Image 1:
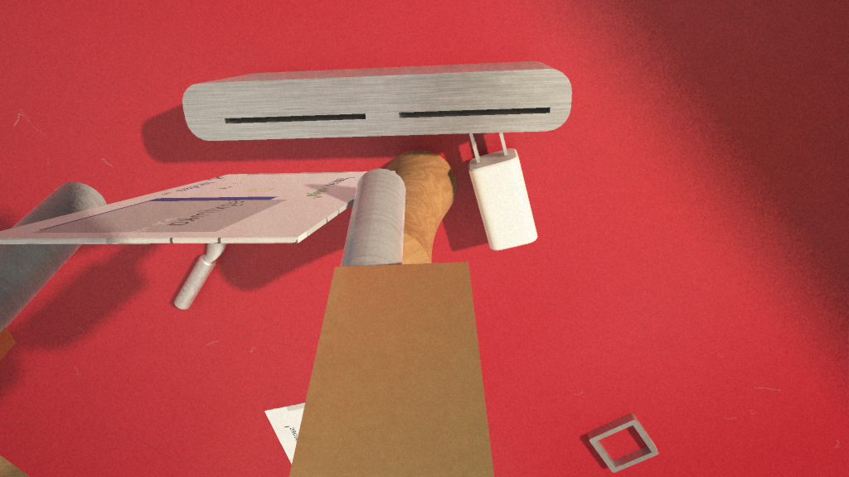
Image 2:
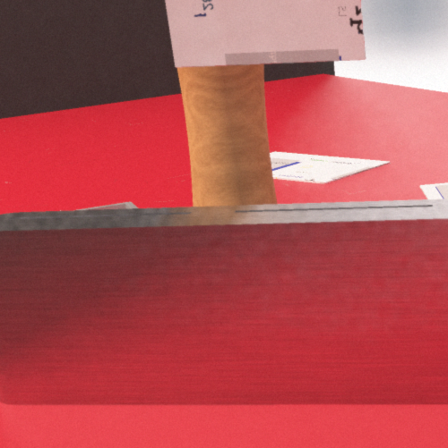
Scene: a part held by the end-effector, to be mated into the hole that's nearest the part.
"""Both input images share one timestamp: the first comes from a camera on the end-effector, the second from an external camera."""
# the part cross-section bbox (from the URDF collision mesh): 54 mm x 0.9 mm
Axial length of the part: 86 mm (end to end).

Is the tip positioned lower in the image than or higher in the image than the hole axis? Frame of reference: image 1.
Lower
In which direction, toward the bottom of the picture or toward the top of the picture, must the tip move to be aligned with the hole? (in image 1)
Up
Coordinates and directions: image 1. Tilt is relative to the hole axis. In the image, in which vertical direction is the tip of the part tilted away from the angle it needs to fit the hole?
Down
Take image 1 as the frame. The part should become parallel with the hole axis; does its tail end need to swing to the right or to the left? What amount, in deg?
Right, 1.0°
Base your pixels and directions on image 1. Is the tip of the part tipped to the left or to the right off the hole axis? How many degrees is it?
Right, 1.0°
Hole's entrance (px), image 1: (294, 118)
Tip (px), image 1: (310, 174)
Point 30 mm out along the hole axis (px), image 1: (263, 133)
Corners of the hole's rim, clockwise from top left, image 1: (225, 118), (364, 113), (364, 119), (226, 123)
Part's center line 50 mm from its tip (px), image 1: (236, 201)
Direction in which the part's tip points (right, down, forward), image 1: [0.11, -0.23, 0.97]
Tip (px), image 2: (269, 63)
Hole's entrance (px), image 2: (332, 208)
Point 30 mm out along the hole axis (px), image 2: (323, 99)
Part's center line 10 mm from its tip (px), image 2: (265, 27)
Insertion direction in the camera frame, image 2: [0.07, 0.96, 0.26]
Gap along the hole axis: 38.9 mm
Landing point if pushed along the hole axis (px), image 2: (282, 200)
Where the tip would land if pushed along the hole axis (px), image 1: (341, 148)
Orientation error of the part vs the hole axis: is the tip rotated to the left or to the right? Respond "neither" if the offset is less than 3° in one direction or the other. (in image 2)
neither
